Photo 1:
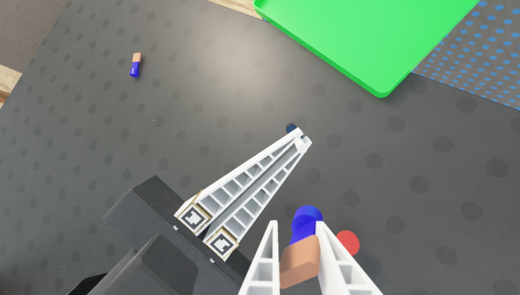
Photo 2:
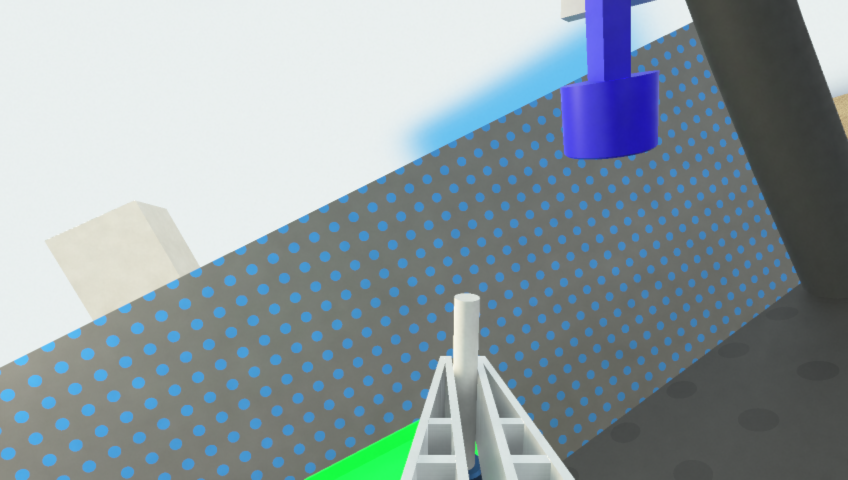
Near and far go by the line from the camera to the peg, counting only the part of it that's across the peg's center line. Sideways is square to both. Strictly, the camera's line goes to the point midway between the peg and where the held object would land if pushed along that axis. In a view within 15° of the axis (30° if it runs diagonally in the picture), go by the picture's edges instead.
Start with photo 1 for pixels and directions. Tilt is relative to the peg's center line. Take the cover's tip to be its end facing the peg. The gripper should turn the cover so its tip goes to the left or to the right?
So the tip goes to the left.
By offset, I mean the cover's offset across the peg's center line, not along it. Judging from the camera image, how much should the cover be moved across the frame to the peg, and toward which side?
9.5 mm toward the right
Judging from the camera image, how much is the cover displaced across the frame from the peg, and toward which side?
9.5 mm toward the left
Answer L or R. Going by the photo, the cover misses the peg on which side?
L
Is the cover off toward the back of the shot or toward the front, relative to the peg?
Toward the back
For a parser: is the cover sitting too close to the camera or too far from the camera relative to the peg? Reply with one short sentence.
It is too far from the camera.
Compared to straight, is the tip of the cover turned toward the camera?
No
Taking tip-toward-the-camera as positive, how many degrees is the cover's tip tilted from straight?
-5.9 degrees
